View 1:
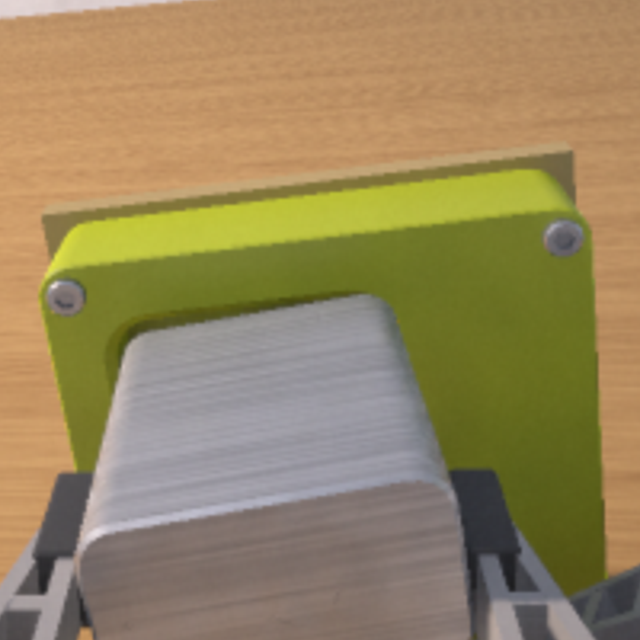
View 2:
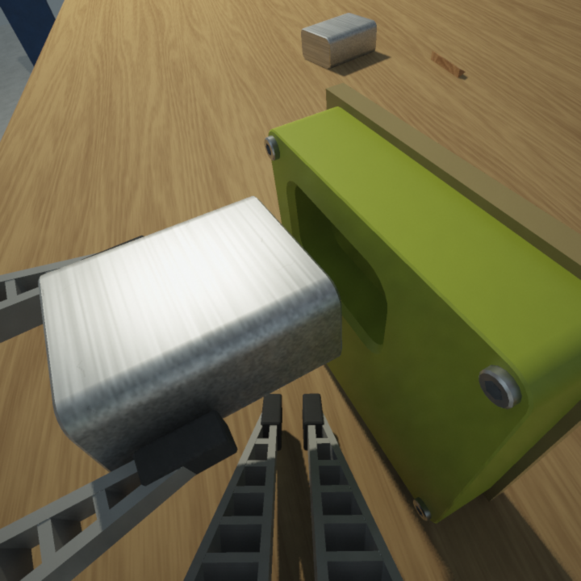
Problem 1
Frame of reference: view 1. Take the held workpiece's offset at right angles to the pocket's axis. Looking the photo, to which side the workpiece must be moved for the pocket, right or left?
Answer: Left
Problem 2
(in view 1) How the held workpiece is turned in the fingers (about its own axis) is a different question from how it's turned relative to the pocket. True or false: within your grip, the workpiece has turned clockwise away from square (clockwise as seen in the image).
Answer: False
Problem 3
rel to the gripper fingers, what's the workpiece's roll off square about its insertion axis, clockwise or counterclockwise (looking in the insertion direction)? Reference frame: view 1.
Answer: counterclockwise
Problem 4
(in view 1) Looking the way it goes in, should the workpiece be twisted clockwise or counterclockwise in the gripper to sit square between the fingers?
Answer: It should be twisted clockwise in the gripper.
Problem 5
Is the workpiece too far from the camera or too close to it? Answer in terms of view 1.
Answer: Too close to the camera, by 8 mm.
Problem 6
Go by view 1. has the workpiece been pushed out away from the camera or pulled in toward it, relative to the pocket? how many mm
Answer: pulled in toward the camera, 8 mm
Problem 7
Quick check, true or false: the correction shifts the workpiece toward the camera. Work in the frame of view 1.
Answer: False
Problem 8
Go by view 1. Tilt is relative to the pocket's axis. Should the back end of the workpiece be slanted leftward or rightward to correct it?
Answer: It should be slanted leftward.
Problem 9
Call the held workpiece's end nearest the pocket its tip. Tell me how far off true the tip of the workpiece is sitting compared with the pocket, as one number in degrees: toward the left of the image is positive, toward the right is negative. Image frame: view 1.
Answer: 1.8°
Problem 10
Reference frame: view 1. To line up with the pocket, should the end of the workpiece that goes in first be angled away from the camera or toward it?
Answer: toward
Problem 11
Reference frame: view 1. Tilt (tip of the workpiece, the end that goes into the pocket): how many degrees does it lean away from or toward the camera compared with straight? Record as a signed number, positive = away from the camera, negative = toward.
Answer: 2.4°
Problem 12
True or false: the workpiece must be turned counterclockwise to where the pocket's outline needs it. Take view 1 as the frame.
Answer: False
